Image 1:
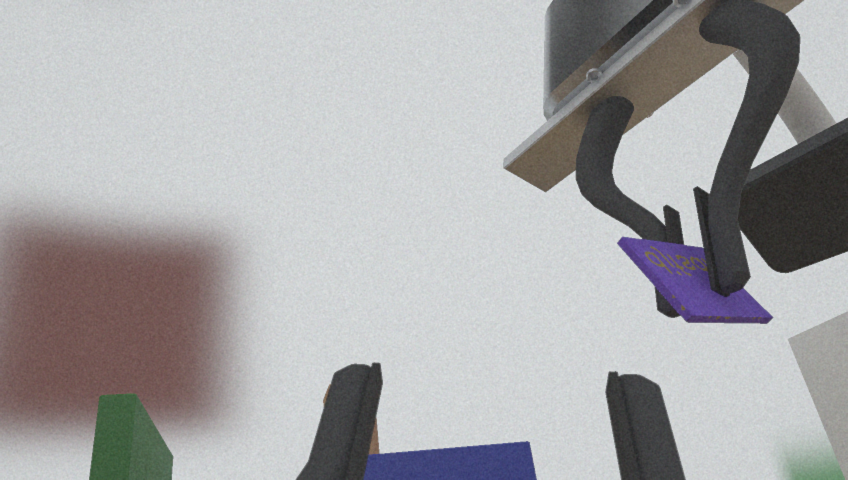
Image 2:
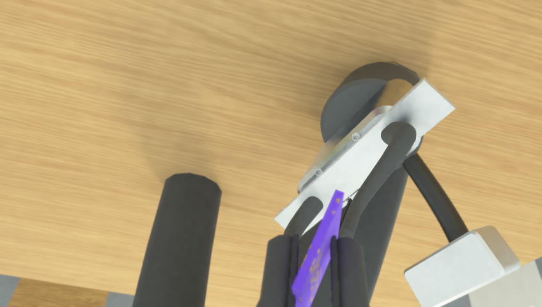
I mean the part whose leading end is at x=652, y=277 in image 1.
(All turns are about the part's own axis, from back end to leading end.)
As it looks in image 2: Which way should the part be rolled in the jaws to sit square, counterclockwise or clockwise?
Counterclockwise
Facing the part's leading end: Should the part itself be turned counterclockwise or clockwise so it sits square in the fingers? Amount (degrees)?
Clockwise, 22°
